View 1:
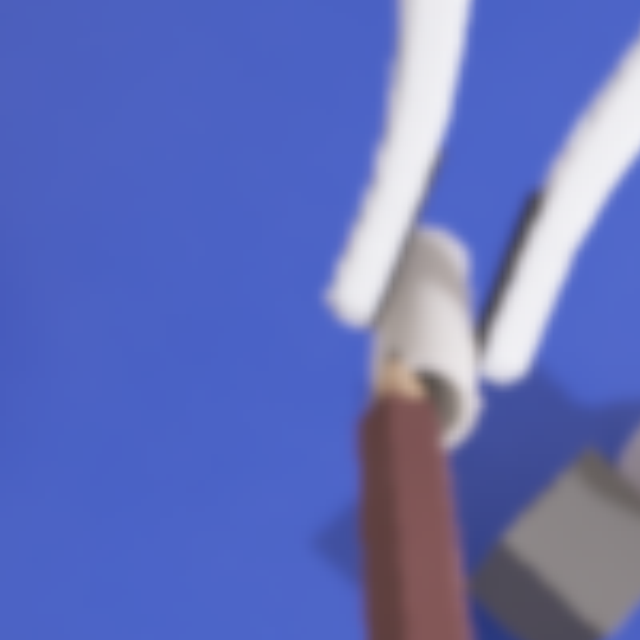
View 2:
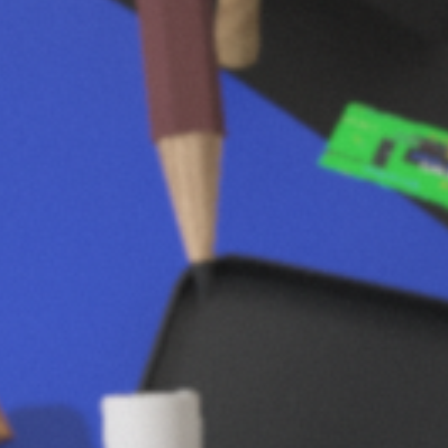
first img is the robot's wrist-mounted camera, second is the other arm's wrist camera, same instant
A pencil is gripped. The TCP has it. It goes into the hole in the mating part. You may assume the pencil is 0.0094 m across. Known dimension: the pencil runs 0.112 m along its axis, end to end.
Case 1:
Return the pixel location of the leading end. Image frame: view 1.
(393, 353)
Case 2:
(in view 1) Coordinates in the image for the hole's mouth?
(422, 406)
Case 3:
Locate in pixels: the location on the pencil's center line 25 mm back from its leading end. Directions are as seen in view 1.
(402, 453)
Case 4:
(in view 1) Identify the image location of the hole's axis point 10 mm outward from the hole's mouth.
(422, 444)
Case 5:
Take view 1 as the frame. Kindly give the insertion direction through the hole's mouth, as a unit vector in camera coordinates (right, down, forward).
[0.00, -0.57, 0.82]
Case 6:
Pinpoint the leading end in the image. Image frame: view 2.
(205, 301)
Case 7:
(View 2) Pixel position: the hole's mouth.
(150, 395)
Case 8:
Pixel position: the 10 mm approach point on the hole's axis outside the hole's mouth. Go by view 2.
(146, 317)
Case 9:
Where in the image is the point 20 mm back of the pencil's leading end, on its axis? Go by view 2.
(189, 138)
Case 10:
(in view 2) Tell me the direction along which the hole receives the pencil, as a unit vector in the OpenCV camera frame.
[0.05, 1.00, 0.05]
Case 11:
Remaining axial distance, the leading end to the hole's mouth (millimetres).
11 mm
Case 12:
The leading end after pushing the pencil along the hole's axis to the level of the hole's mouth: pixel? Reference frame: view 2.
(210, 393)
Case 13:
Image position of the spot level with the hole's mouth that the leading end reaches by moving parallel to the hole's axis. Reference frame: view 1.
(394, 315)
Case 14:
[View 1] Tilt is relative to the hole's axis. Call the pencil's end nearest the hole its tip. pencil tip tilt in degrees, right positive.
-3
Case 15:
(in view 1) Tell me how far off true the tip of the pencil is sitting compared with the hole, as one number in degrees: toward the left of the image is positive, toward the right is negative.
3°
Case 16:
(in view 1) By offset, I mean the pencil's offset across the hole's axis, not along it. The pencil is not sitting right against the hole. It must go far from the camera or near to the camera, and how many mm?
Far from the camera, by 11 mm.
